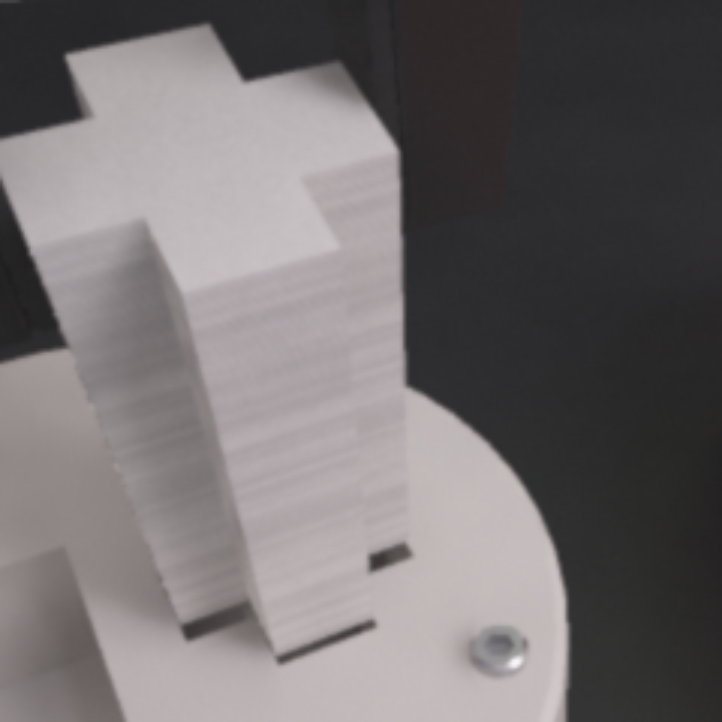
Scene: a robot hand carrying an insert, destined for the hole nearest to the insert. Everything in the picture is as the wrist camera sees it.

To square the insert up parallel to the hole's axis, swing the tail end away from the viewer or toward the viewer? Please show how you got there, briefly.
Tip at [279, 542]
50 mm back along its center line: [208, 206]
If it were straight, that would be at [171, 141]
The difference has a component of 58.4 px toward the viewer
At about 5.83 px/mm, that's 58.4 / 5.83 = 10.0 mm
Its tail end leans asin(10.0 / 50) = 12° that way, so its tip points away from the viewer
=> away

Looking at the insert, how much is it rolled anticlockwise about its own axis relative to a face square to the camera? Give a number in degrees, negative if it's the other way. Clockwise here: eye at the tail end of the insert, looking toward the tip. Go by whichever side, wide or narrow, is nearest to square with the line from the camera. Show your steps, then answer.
Across its tip, its midline runs from [163, 584] to [389, 503]
Square to the camera, that would run from [158, 564] to [396, 521]
So it's rolled about 11° anticlockwise
=> +11

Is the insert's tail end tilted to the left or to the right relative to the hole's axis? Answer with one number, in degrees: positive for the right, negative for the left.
+2

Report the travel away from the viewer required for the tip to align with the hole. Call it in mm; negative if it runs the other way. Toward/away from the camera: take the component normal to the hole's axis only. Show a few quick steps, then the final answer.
Tip at [279, 542], hole at [286, 565]
Gap along the axis ≈ 3.1 mm
Pushed straight in, it lands at [284, 559]
Its miss has a component of 5.9 px away from the viewer
Scale that way ≈ 5.75 px/mm
Offset = 5.9 / 5.75 = 1.0 mm
=> -1.0
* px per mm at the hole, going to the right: 8.2
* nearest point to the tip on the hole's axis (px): [282, 547]
